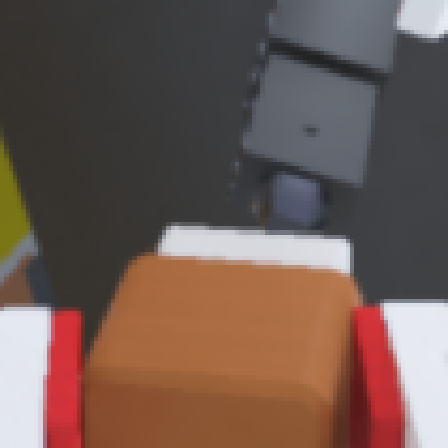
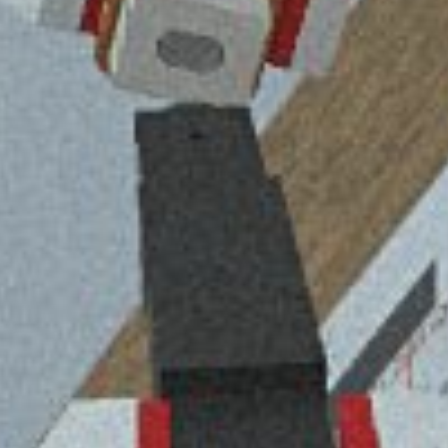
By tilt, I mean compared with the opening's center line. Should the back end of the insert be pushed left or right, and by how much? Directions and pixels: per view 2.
Left, 2°
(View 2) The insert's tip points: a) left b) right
a
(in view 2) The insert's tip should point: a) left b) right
b
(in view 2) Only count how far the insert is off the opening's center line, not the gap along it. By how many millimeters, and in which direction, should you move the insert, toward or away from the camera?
1 mm toward the camera
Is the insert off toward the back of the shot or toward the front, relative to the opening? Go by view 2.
Toward the back
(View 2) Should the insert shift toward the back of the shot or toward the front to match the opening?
Toward the front
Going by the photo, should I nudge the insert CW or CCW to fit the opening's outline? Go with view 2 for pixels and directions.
Nudge it 16° CW.
